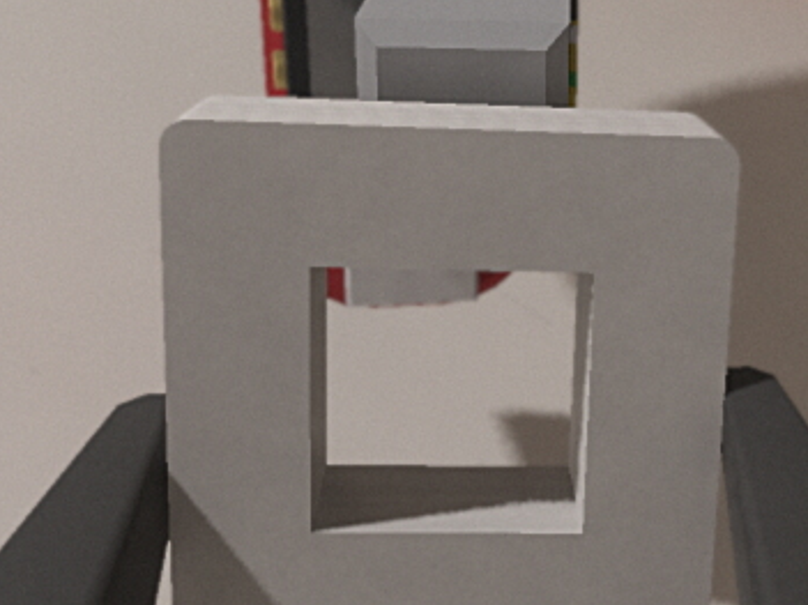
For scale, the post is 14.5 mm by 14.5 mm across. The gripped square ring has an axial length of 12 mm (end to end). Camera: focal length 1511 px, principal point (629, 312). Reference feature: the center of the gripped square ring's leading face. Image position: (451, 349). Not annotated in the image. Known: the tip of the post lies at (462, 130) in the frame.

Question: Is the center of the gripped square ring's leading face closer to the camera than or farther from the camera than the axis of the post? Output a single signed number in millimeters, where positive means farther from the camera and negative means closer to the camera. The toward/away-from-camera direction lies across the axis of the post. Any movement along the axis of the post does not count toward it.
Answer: 14.0
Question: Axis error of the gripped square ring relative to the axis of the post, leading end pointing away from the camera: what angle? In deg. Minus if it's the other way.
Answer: 9
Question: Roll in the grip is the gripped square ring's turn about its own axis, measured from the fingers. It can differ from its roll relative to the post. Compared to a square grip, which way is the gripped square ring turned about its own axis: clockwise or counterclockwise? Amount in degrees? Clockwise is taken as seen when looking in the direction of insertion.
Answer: 5 degrees clockwise
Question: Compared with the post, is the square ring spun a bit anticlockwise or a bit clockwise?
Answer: clockwise
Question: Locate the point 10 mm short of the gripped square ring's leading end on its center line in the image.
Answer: (450, 394)
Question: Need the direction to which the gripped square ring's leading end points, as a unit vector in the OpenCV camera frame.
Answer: [-0.11, -0.25, 0.96]
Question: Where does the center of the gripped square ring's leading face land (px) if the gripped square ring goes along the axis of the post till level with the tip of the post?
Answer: (456, 319)
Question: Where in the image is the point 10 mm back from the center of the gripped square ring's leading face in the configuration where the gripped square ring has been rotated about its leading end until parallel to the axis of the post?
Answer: (439, 416)
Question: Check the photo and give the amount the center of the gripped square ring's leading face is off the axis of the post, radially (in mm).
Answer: 14.2
